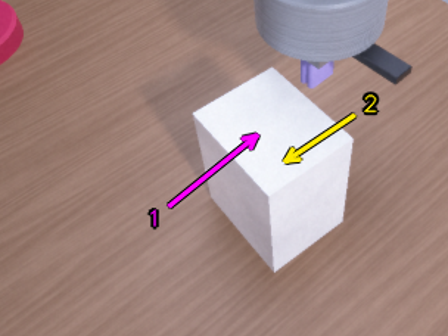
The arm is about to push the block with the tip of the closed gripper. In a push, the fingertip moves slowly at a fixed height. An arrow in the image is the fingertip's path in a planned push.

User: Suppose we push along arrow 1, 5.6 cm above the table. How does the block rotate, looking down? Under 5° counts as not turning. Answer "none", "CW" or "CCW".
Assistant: CW
